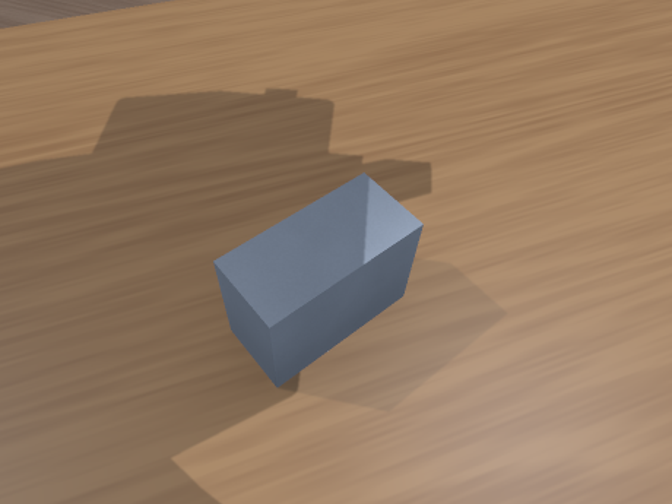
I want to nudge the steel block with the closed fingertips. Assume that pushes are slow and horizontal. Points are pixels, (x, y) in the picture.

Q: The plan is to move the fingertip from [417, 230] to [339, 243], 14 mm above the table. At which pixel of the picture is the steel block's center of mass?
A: [320, 280]

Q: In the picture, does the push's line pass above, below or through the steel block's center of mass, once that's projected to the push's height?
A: Above it

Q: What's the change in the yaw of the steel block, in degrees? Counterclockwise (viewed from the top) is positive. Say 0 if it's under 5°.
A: 22
